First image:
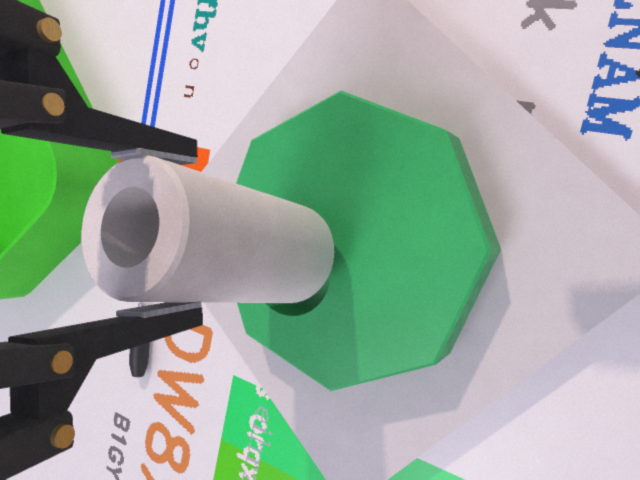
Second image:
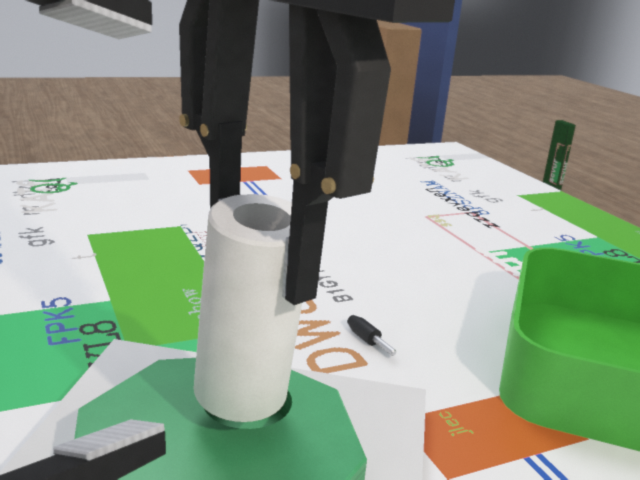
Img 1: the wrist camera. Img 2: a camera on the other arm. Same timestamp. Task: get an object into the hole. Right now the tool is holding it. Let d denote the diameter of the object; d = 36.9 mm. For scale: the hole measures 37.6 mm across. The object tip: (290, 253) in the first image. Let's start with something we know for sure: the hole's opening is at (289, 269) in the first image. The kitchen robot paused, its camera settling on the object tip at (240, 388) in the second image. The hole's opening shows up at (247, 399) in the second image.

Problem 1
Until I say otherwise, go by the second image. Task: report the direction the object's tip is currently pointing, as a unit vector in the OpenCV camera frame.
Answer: [-0.15, 0.87, 0.48]
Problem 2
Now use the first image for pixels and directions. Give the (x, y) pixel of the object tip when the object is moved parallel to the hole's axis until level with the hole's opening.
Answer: (307, 252)
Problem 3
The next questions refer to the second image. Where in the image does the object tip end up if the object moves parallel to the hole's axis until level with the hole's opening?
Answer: (239, 415)
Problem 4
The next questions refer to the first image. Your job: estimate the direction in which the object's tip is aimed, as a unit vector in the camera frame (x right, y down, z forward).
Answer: [0.47, 0.11, 0.88]
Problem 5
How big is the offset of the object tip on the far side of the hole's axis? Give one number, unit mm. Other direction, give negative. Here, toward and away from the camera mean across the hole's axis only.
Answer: -9.1
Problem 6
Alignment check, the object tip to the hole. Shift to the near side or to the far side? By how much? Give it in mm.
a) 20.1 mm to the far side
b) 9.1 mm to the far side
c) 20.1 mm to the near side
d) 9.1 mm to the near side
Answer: b
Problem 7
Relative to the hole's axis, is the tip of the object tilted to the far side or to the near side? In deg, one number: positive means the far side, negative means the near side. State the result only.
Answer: 1
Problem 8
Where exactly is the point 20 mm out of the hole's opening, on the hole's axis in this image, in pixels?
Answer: (261, 273)
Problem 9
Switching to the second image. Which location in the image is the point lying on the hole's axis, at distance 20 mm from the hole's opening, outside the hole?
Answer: (249, 359)
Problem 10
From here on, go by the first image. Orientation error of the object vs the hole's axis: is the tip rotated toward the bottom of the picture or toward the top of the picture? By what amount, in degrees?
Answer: down, 7 deg
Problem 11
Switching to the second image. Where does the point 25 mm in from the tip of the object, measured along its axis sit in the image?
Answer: (247, 337)
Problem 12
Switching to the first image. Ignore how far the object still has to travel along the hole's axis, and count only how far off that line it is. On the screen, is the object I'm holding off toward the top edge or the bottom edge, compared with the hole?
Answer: top
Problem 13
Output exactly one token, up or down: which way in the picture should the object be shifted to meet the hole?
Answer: down
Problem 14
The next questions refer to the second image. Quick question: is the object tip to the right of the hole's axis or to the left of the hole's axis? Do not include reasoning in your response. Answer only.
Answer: left
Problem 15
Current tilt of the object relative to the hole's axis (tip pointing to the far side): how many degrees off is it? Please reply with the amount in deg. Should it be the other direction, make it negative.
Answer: 6
